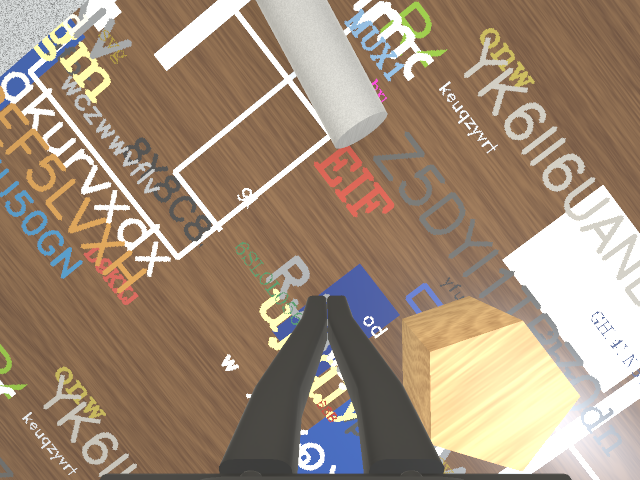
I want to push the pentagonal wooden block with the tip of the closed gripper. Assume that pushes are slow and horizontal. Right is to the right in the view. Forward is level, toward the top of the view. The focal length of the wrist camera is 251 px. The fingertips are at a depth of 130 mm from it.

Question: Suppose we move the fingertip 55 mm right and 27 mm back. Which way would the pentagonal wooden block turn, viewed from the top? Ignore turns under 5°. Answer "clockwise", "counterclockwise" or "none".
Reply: none
